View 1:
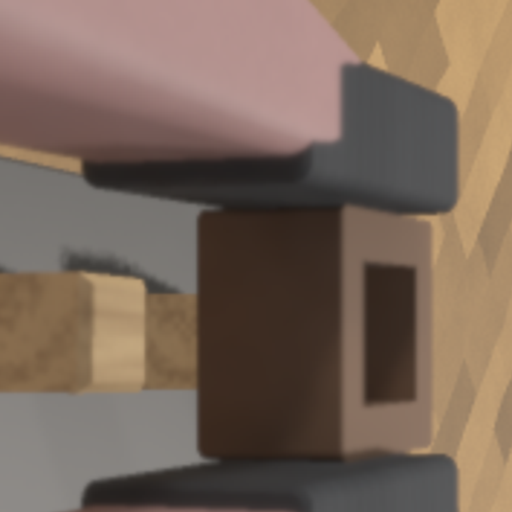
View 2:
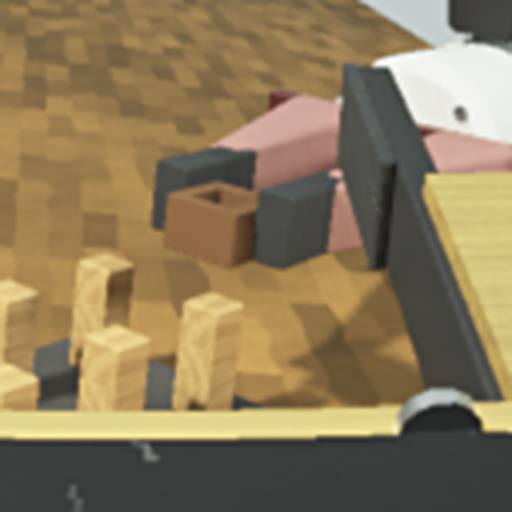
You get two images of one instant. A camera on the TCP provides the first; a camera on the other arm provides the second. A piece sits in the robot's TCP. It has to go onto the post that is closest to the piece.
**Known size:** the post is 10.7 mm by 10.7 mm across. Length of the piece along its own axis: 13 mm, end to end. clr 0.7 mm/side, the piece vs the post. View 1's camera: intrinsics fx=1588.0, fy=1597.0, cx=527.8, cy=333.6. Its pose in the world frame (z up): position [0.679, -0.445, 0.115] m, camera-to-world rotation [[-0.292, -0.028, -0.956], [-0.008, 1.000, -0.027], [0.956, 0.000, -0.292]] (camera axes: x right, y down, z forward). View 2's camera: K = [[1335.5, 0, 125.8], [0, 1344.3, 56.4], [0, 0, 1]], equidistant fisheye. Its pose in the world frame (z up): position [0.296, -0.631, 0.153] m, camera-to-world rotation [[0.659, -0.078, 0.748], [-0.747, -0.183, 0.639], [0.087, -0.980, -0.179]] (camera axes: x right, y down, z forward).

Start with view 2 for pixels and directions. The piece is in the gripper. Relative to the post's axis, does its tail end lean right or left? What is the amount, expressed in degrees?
0°
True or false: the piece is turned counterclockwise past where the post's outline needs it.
True
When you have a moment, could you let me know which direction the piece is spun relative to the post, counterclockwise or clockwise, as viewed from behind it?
Counterclockwise
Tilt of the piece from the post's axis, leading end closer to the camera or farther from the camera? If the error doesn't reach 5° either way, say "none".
none
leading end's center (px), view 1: (252, 334)
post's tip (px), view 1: (119, 334)
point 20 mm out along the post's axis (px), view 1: (319, 334)
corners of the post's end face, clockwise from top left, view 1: (94, 283), (145, 289), (144, 382), (92, 382)
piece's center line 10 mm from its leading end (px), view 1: (355, 334)
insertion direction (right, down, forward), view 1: [-0.96, 0.00, 0.29]
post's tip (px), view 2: (214, 301)
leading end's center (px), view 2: (220, 249)
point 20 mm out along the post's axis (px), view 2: (222, 224)
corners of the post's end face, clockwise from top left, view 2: (189, 299), (211, 292), (238, 302), (217, 310)
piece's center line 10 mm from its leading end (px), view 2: (224, 210)
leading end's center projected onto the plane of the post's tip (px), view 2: (214, 301)
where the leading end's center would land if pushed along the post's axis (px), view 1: (119, 334)
